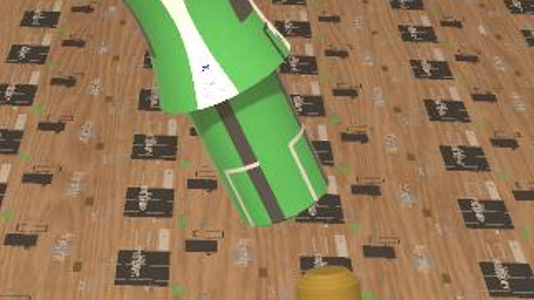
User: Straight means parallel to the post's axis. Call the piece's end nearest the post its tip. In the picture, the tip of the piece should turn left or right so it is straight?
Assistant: left

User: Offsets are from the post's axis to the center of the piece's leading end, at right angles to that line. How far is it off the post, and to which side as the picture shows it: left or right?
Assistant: 4.7 mm to the left

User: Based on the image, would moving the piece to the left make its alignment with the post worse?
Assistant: Yes

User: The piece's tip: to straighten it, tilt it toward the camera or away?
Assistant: Toward, by 13°.
